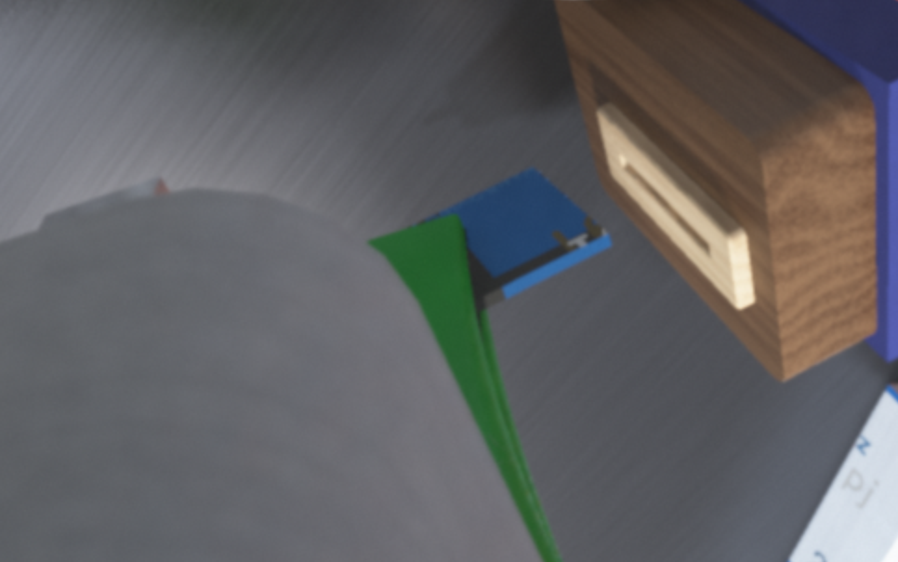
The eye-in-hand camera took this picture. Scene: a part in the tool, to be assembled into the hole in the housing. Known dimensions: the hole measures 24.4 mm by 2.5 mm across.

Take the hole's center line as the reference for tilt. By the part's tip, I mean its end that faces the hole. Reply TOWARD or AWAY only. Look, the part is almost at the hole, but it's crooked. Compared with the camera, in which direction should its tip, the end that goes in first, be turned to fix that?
TOWARD
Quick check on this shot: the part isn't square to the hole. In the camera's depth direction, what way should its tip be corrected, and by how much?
Toward the camera, 3.7°
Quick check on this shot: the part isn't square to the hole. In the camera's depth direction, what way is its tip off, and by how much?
Away from the camera, 3.7°
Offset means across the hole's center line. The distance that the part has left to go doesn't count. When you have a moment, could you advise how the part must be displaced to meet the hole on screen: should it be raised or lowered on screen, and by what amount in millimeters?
Lowered, 6 mm
